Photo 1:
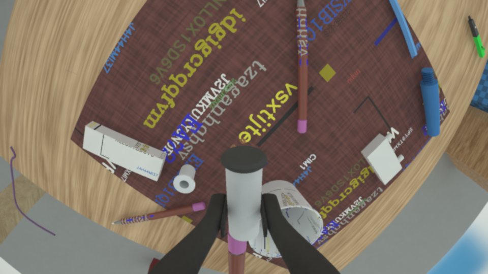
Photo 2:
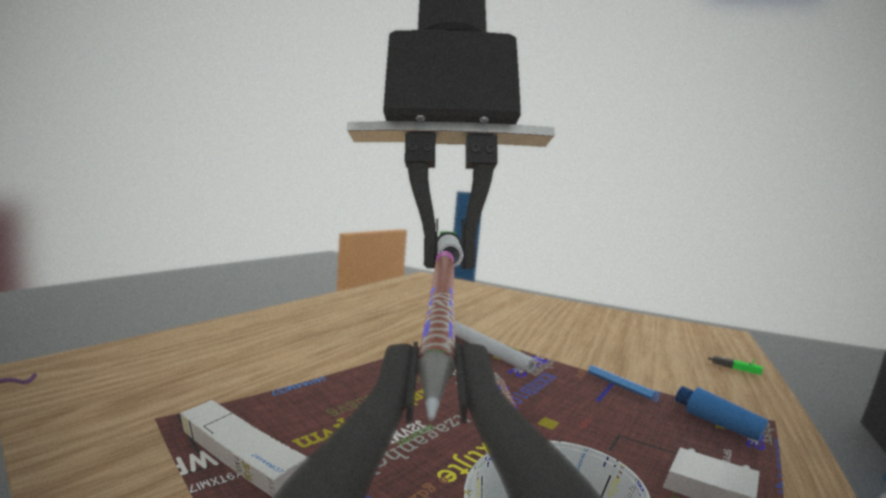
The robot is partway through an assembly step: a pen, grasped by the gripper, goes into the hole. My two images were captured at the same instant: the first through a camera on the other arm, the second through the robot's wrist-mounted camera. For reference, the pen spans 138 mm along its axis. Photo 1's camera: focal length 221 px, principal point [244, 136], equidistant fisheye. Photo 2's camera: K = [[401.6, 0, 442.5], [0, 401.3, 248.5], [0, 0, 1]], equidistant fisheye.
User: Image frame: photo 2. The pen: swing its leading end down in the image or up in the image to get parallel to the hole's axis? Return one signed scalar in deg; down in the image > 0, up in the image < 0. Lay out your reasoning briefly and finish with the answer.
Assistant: Leading end at [445, 259]
50 mm back along its center line: [442, 285]
If it were straight, that would be at [447, 283]
The difference has a component of 2.5 px down in the image
At about 2.54 px/mm, that's 2.5 / 2.54 = 1.0 mm
Its back end leans asin(1.0 / 50) = 1° that way, so its leading end points up in the image
Answer: 1

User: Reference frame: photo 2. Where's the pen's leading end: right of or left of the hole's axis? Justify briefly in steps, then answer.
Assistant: Leading end at [445, 259], hole at [450, 255]
Gap along the axis ≈ 1.7 mm
Pushed straight in, it lands at [444, 258]
Its miss has a component of 5.6 px left
Scale that way ≈ 1.97 px/mm
Offset = 5.6 / 1.97 = 2.8 mm
Answer: left

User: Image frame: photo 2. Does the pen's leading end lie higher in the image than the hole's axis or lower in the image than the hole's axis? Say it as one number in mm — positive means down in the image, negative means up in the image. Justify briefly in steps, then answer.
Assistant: Leading end at [445, 259], hole at [450, 255]
Gap along the axis ≈ 1.7 mm
Pushed straight in, it lands at [444, 258]
Its miss has a component of 2.9 px down in the image
Scale that way ≈ 1.94 px/mm
Offset = 2.9 / 1.94 = 1.5 mm
Answer: 1.5

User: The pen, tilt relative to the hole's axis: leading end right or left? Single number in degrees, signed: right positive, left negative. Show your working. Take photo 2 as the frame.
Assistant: Leading end at [445, 259]
50 mm back along its center line: [442, 285]
If it were straight, that would be at [447, 283]
The difference has a component of 5.1 px left
At about 2.62 px/mm, that's 5.1 / 2.62 = 1.9 mm
Its back end leans asin(1.9 / 50) = 2° that way, so its leading end points right
Answer: 2
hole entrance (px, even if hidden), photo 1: [243, 230]
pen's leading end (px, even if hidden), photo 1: [237, 230]
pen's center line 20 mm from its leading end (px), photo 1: [236, 255]
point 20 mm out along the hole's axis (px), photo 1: [243, 256]
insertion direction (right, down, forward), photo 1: [0.00, -0.92, -0.40]
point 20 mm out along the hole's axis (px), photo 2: [452, 263]
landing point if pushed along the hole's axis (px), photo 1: [237, 227]
